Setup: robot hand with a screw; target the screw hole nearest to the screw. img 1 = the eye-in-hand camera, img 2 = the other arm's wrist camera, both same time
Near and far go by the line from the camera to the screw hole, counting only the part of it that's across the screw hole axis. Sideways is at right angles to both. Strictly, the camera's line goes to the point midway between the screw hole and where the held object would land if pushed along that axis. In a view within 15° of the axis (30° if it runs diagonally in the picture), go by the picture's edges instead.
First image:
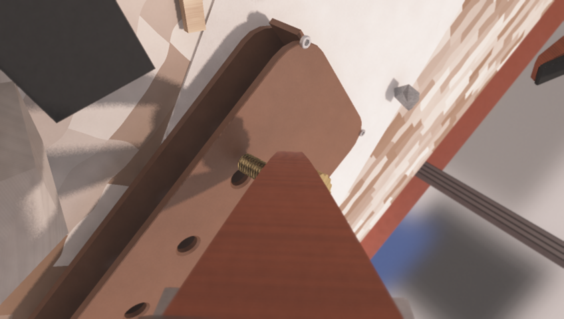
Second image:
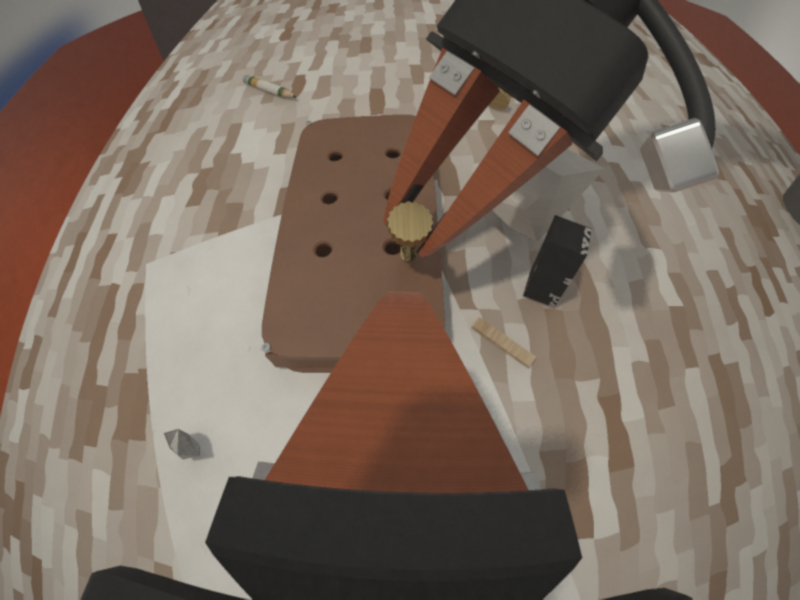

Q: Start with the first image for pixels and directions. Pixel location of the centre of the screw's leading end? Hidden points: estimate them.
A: x=245, y=162
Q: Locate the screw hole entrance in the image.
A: x=241, y=178
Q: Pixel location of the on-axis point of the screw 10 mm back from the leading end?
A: x=258, y=170
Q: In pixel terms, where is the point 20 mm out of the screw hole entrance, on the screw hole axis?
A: x=264, y=201
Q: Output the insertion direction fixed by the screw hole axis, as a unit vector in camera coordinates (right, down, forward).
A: [-0.63, -0.52, 0.57]
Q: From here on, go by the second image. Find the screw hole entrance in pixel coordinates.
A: x=392, y=246
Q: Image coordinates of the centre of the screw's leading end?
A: x=408, y=254
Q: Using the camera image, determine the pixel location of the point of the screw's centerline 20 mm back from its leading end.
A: x=409, y=240
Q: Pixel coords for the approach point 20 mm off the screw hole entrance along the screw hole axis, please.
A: x=391, y=227
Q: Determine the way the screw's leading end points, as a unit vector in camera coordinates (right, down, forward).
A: [0.01, 0.30, 0.95]
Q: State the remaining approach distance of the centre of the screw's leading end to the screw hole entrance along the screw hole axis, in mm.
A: 3.7 mm
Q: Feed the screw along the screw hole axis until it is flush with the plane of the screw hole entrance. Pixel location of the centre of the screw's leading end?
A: x=408, y=257
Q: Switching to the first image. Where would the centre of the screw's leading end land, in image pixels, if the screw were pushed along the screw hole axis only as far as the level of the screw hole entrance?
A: x=240, y=158
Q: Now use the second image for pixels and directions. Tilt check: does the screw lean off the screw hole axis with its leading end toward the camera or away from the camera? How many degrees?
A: 11° away
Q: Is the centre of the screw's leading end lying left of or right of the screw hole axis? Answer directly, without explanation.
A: Right
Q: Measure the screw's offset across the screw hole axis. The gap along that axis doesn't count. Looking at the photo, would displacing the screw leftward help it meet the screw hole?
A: Yes
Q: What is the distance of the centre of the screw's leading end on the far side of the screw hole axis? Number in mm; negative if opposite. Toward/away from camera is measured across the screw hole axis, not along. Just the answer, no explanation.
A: -9.1
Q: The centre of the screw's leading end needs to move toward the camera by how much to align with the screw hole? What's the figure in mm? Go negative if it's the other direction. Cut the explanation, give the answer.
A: -9.1
